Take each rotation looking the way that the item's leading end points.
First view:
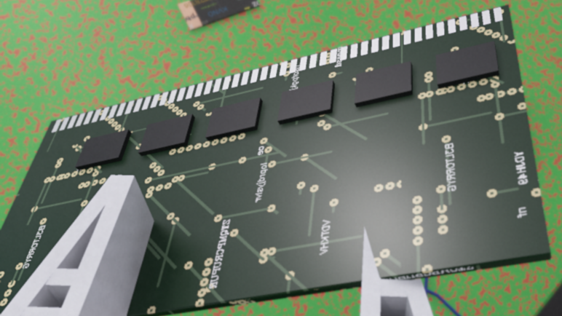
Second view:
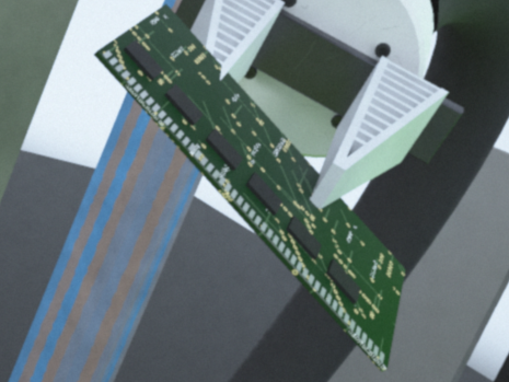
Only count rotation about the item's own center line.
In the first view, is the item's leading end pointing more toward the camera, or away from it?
Away
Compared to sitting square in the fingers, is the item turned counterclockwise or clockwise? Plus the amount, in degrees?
Counterclockwise, 20°
